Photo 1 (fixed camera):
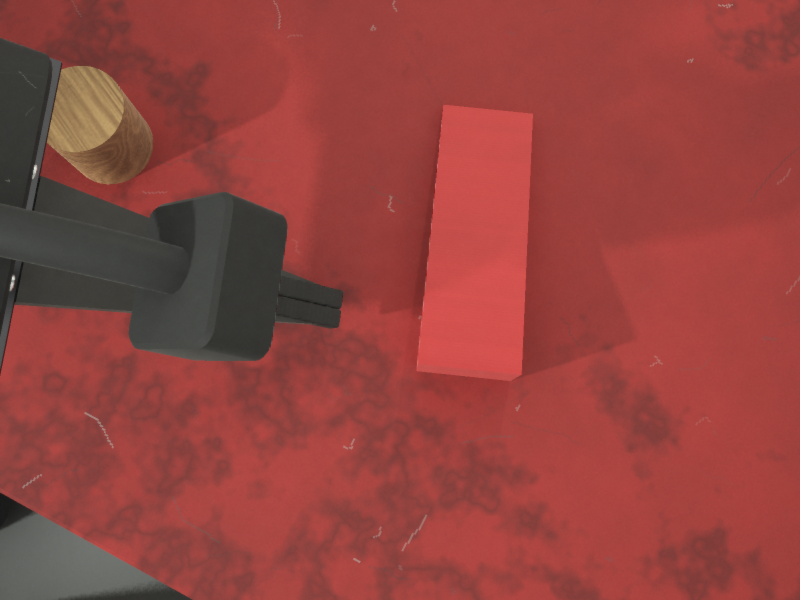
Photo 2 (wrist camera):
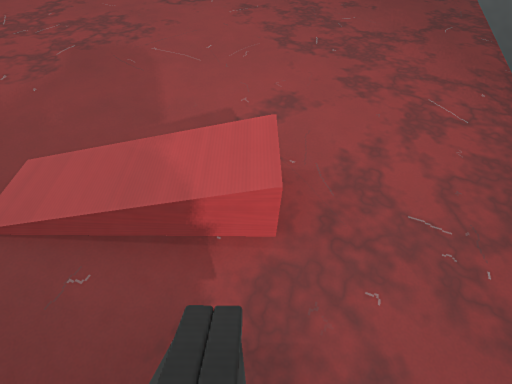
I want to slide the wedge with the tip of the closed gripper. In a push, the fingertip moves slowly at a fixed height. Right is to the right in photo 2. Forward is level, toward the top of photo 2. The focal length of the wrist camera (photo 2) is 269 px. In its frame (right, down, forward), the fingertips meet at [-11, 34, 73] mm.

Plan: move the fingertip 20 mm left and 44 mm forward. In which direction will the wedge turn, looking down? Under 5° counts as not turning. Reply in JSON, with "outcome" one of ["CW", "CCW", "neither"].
{"outcome": "neither"}
